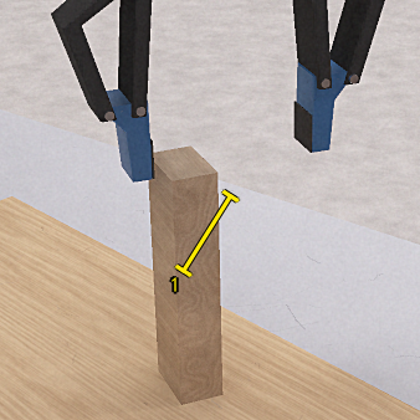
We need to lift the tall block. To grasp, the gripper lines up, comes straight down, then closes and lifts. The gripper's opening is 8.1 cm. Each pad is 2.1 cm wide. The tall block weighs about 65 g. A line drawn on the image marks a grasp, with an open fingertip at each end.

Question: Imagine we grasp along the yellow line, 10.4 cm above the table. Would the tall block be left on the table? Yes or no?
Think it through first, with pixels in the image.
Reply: Open fingertips: (183, 270) and (230, 196)
Way in: clear.
The fingers overlap it by 2.5 cm from their tips.
They only catch its edge, so the first finger pushes it aside.
Answer: Yes
